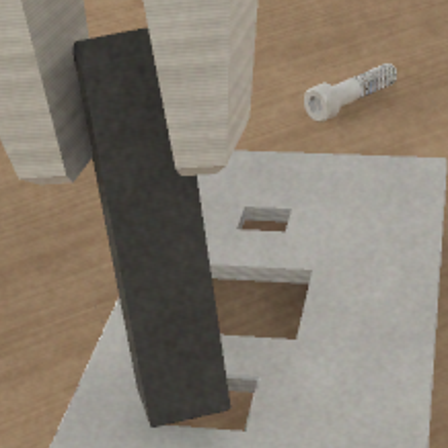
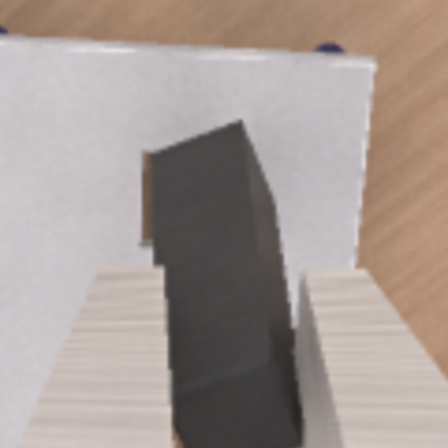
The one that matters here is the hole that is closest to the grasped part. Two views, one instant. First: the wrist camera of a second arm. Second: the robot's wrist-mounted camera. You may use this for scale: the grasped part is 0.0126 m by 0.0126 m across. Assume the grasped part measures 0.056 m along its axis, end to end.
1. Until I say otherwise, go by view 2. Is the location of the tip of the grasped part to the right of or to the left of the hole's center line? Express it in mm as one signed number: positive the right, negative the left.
+1.9
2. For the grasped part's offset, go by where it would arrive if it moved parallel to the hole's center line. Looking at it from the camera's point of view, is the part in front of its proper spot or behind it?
front
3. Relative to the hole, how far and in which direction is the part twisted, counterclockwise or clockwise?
It's twisted 23° counterclockwise.
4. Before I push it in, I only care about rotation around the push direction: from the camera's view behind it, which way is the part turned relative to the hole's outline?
Counterclockwise
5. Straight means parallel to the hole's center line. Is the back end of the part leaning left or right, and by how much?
Right, 7°
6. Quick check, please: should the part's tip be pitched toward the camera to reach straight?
No
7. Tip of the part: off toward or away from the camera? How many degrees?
Toward, 4°
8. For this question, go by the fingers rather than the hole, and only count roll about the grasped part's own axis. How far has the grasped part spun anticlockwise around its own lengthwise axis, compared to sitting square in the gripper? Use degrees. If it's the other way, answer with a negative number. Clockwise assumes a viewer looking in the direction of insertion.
+23
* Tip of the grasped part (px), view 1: [183, 401]
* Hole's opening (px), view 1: [208, 399]
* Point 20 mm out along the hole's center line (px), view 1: [202, 293]
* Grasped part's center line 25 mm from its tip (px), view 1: [158, 255]
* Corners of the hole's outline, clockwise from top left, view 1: [174, 372], [257, 377], [243, 429], [156, 422]
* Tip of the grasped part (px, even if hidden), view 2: [212, 174]
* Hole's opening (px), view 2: [193, 204]
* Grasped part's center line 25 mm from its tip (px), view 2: [221, 272]
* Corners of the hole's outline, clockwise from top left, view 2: [142, 152], [248, 159], [242, 255], [140, 248]
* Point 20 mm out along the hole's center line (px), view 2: [181, 269]
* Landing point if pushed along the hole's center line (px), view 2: [214, 163]
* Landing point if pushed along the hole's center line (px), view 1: [184, 421]
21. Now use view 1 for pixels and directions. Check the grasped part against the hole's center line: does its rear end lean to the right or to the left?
Left
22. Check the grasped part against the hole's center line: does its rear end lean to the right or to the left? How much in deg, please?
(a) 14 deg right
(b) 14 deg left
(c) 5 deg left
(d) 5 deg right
c
